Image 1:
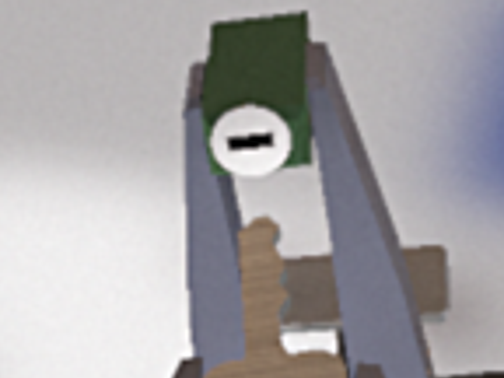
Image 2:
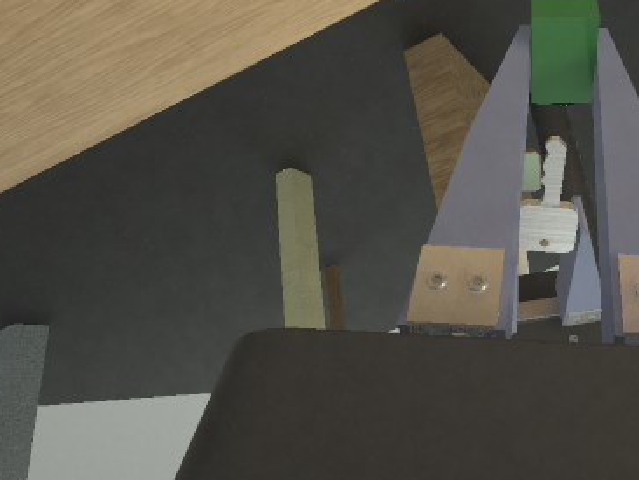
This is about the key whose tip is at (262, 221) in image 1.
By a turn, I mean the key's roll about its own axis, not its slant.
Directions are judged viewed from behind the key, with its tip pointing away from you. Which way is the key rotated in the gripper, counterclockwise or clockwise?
Counterclockwise
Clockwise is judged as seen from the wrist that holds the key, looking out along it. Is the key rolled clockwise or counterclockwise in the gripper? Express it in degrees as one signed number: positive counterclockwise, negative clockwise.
11.8
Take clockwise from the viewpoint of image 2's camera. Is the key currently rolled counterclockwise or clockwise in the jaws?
Clockwise
